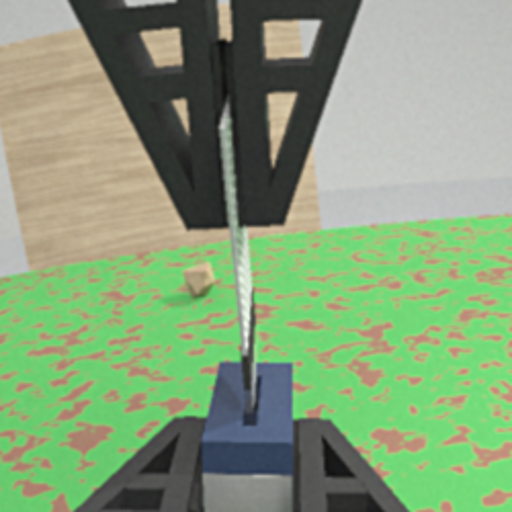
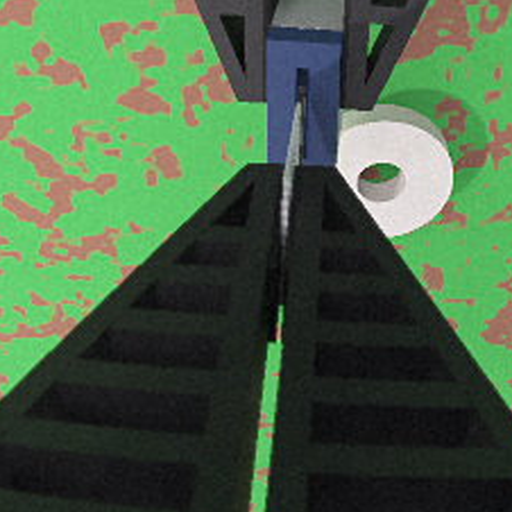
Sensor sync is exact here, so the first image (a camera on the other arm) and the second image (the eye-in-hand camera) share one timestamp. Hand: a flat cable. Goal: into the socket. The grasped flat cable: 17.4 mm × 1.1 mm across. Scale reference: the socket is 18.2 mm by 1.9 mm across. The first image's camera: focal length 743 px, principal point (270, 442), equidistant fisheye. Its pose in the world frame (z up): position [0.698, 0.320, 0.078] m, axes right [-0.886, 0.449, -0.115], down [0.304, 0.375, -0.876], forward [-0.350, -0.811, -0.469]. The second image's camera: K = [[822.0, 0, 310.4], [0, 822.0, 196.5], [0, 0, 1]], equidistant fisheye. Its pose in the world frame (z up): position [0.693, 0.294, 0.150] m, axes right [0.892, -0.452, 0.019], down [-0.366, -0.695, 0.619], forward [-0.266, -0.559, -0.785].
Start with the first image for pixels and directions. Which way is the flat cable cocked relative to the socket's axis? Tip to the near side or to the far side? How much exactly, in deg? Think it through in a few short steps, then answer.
If it were straight, the flat cable would be seen about 67° from end-on
It's seen about 52° from end-on
Its back end leans 67 - 52 = 15° to the near side, so its tip points to the far side
So: far side, 15 degrees
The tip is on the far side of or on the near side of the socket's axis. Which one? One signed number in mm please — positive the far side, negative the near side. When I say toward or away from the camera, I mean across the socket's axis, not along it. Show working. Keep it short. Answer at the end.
The first image: tip at (252, 374), socket at (252, 397)
The second image: tip at (300, 135), socket at (302, 115)
Let g be the gap along the axis, d the offset away from the first image's camera, and s the offset to the right in the first image
s ≈ 0.0 mm
In the first image it looks 3.5 mm out along the axis: 0.91 g + 0.41 d = 3.5
In the second image it looks 3.3 mm out along the axis: 0.55 g + 0.82 d + 0.17 s = 3.3
Solving: g = 2.9 mm, d = 2.1 mm
So: 2.1
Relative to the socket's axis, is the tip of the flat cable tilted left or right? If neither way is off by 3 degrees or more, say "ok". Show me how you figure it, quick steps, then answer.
Tip at (252, 374)
30 mm back along its center line: (235, 188)
If it were straight, that would be at (252, 172)
The difference has a component of 16.0 px left
At about 7.63 px/mm, that's 16.0 / 7.63 = 2.1 mm
Its back end leans asin(2.1 / 30) = 4° that way, so its tip points right
So: right
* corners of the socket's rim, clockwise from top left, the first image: (248, 373), (260, 373), (256, 425), (241, 424)
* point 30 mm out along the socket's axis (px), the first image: (251, 195)
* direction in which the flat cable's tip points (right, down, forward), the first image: [0.06, 0.73, 0.68]
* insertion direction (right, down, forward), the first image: [-0.01, 0.88, 0.47]
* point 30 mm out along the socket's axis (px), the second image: (278, 230)
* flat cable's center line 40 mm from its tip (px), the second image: (284, 240)
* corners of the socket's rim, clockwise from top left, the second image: (297, 68), (308, 69), (306, 159), (295, 158)
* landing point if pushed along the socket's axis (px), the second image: (302, 126)
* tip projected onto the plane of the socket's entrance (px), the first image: (252, 391)
